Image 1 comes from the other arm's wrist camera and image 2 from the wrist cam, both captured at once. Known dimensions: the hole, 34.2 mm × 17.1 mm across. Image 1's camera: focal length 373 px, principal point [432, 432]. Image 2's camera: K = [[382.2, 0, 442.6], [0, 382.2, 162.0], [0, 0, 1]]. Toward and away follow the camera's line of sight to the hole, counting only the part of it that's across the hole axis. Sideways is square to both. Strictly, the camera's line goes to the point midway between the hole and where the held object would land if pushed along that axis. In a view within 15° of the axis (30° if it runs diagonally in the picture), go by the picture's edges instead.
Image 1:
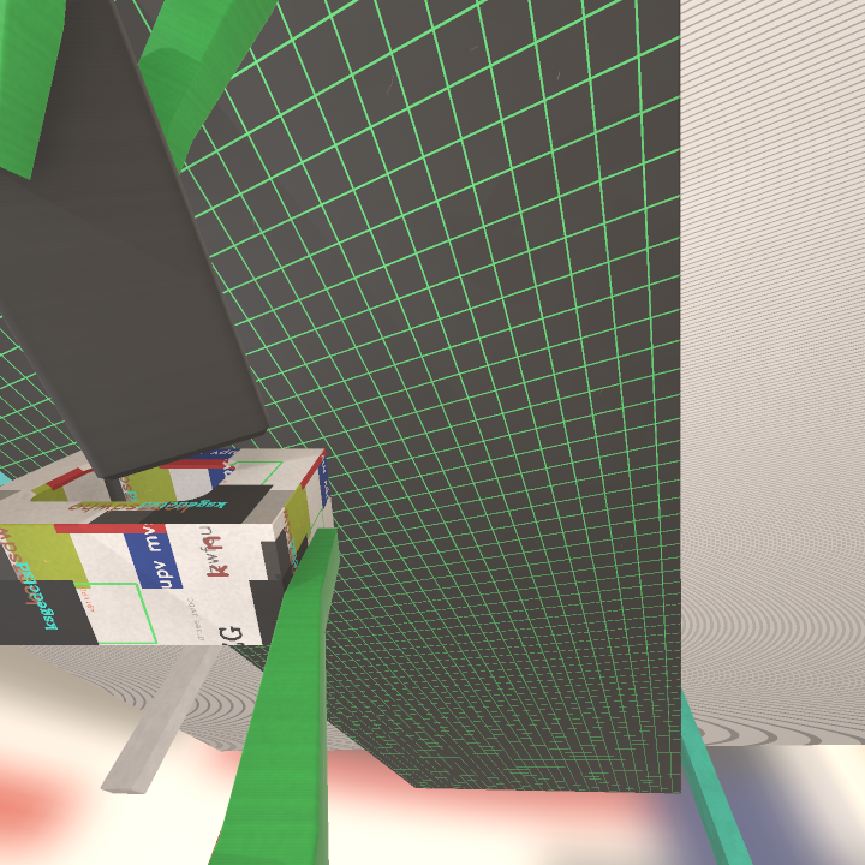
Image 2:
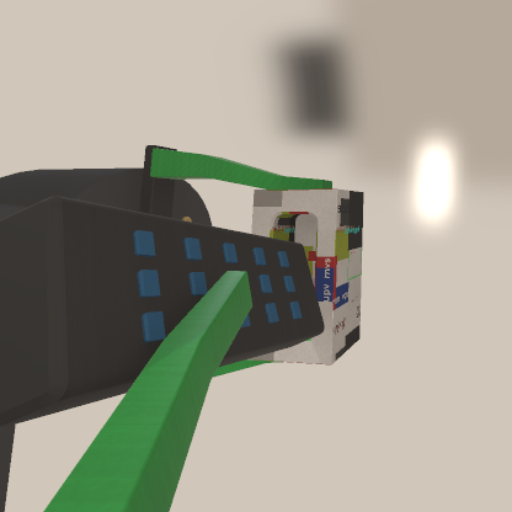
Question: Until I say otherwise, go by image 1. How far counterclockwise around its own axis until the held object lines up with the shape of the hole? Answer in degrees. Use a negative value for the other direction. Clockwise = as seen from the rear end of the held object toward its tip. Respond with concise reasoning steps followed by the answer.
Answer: Across its tip, its midline runs from [118, 470] to [264, 427]
Matched to the hole, that would run from [134, 458] to [258, 436]
So it's rolled about 24° counterclockwise
=> -24
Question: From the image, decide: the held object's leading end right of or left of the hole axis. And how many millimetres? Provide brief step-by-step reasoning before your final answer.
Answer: Tip at [195, 447], hole at [140, 478]
Gap along the axis ≈ 5.0 mm
Pushed straight in, it lands at [200, 468]
Its miss has a component of 60.8 px right
Scale that way ≈ 5.58 px/mm
Offset = 60.8 / 5.58 = 10.9 mm
=> right, 10.9 mm
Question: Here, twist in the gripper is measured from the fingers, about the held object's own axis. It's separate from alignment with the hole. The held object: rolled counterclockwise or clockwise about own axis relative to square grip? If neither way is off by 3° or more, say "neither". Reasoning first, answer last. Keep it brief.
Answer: Across its tip, its midline runs from [118, 470] to [264, 427]
Square in the fingers, that would run from [133, 459] to [259, 435]
So it's rolled about 23° counterclockwise
=> counterclockwise
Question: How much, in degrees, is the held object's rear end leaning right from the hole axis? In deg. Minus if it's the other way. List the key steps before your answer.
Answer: Tip at [195, 447]
50 mm back along its center line: [74, 186]
If it were straight, that would be at [133, 182]
The difference has a component of 61.8 px left
At about 7.56 px/mm, that's 61.8 / 7.56 = 8.2 mm
Its rear end leans asin(8.2 / 50) = 9° that way, so its tip points right
=> -9
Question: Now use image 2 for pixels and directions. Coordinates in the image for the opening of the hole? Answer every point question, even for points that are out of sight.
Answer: [292, 261]
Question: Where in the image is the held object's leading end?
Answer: [296, 293]
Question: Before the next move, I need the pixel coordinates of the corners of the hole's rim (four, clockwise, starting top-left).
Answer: [273, 214], [316, 214], [312, 311], [267, 309]
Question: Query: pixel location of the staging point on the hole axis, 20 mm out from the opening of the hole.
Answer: [258, 270]
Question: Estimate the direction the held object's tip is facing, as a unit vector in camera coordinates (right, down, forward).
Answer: [0.17, 0.30, 0.94]
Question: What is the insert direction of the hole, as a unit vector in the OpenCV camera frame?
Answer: [0.15, 0.12, 0.98]
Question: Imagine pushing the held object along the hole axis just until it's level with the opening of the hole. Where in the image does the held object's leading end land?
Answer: [303, 290]
